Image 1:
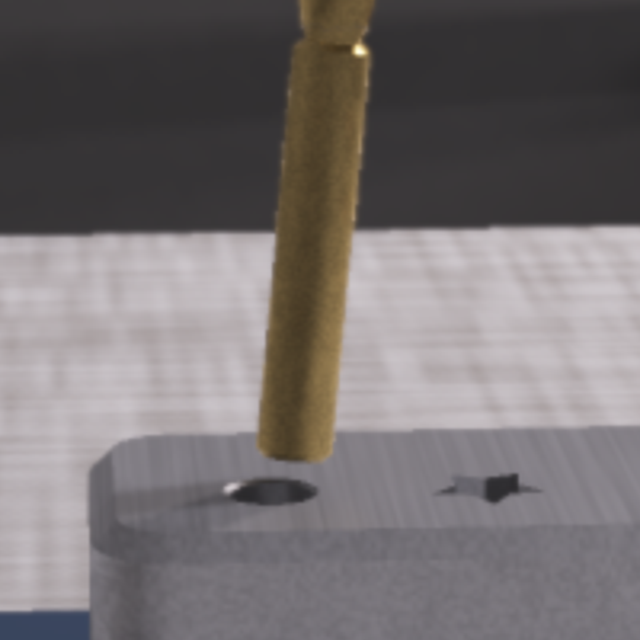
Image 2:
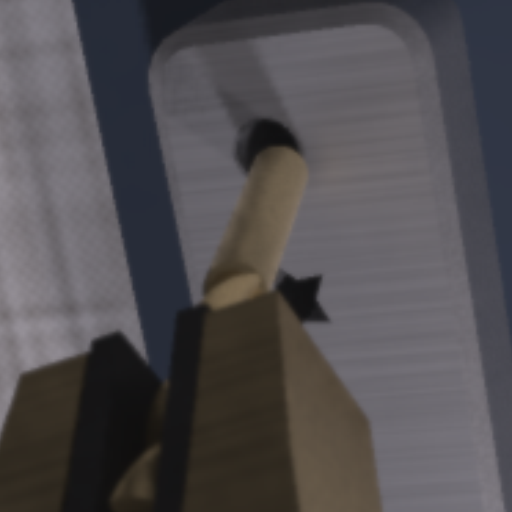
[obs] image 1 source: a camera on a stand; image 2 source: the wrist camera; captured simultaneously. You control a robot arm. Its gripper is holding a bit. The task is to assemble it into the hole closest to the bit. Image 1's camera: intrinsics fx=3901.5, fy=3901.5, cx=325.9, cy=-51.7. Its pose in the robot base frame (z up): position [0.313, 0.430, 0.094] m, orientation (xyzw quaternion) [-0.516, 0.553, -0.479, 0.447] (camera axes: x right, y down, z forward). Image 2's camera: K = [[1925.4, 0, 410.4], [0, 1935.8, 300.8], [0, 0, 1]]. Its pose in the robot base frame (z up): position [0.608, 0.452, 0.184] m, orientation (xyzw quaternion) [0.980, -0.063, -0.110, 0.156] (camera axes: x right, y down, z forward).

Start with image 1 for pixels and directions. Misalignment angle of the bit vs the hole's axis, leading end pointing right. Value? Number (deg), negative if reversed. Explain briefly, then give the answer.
Leading end at (293, 457)
20 mm back along its center line: (322, 151)
If it were straight, that would be at (292, 154)
The difference has a component of 29.5 px right
At about 15.52 px/mm, that's 29.5 / 15.52 = 1.9 mm
Its tail end leans asin(1.9 / 20) = 5° that way, so its leading end points left
=> -5

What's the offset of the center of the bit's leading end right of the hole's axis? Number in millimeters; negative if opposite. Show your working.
Leading end at (293, 457), hole at (270, 491)
Gap along the axis ≈ 1.8 mm
Pushed straight in, it lands at (293, 484)
Its miss has a component of 22.2 px right
Scale that way ≈ 15.46 px/mm
Offset = 22.2 / 15.46 = 1.4 mm
=> +1.4

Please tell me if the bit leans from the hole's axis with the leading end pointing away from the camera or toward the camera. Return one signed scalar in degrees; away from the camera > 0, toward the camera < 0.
-7

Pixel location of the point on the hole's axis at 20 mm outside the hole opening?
(270, 187)

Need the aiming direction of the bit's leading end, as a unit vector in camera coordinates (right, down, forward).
[-0.09, 1.00, 0.02]

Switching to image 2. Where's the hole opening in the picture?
(266, 151)

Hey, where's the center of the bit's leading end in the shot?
(280, 171)

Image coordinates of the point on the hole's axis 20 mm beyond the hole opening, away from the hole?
(199, 214)

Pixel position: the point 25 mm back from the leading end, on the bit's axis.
(238, 283)

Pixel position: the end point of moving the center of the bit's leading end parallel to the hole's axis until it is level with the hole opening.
(285, 166)
